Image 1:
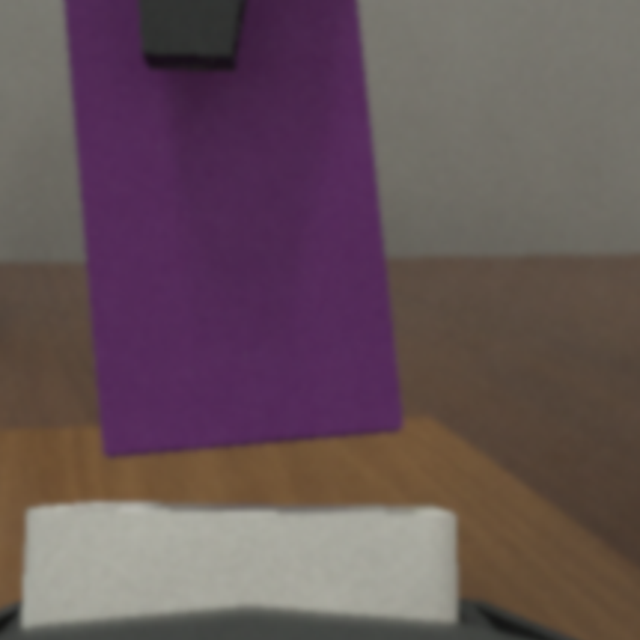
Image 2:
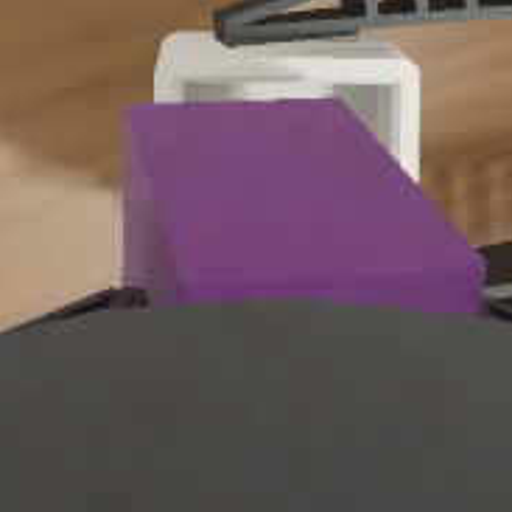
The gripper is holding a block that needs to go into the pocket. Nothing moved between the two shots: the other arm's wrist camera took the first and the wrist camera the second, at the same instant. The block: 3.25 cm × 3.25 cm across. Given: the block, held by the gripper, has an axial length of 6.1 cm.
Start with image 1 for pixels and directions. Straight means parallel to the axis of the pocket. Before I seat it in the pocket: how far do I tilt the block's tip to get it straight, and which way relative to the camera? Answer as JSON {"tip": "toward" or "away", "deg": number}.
{"tip": "toward", "deg": 9}
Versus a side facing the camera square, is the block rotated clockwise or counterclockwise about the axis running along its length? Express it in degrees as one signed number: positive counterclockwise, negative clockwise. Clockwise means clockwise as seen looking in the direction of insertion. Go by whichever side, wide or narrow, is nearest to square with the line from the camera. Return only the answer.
-4
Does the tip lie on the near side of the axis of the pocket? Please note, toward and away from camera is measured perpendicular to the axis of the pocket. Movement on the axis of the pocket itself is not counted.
no
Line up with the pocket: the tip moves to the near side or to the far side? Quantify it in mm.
8.8 mm to the near side
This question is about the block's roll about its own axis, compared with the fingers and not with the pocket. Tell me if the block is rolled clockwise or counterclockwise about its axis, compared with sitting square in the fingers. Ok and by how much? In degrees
1° clockwise
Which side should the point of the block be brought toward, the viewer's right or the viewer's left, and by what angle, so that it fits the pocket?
The viewer's left, 6°
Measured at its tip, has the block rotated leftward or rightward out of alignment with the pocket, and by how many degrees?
Rightward, 6°
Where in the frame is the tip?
(261, 427)
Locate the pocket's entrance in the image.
(252, 508)
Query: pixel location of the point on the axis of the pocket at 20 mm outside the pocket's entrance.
(254, 328)
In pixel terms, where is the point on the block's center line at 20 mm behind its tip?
(245, 260)
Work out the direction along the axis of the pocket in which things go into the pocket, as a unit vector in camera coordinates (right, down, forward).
[-0.01, 0.97, -0.24]
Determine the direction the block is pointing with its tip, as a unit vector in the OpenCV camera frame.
[0.10, 0.99, -0.09]
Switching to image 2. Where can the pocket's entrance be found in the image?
(285, 190)
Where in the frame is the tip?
(230, 203)
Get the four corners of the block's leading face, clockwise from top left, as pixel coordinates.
(128, 106), (335, 99), (327, 295), (125, 309)
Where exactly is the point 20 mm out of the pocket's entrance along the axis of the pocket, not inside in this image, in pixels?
(293, 227)
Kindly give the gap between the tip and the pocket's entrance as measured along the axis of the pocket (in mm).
9.2
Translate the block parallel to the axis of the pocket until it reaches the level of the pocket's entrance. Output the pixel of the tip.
(230, 187)
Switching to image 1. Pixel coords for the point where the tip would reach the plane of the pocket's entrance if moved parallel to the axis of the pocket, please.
(261, 507)
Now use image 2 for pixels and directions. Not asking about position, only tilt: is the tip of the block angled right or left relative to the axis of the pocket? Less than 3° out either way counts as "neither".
left
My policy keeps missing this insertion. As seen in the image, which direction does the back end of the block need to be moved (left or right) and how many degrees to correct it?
Left, 8 degrees
